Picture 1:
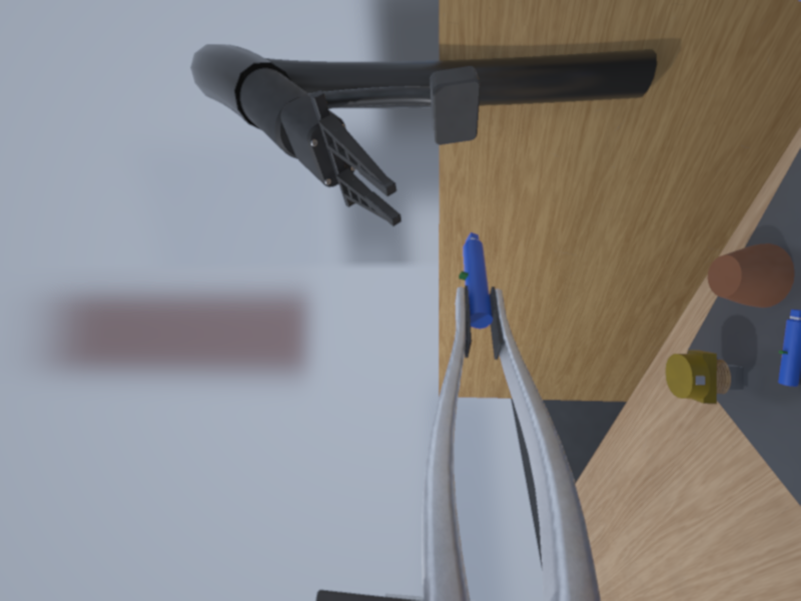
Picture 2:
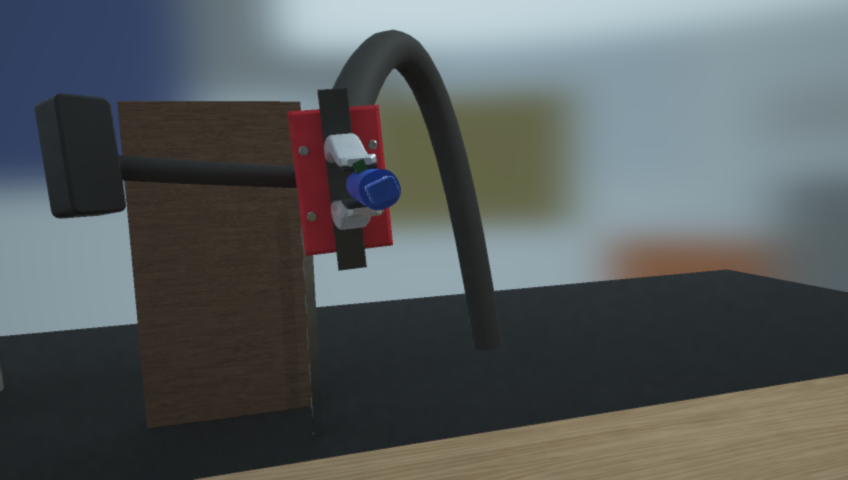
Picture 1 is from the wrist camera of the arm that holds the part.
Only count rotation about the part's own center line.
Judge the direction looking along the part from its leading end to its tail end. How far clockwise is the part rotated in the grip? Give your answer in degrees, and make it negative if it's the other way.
-19

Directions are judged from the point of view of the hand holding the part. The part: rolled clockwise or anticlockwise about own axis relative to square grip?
Clockwise

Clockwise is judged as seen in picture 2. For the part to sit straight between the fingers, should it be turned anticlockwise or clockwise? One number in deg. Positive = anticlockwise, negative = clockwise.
-19
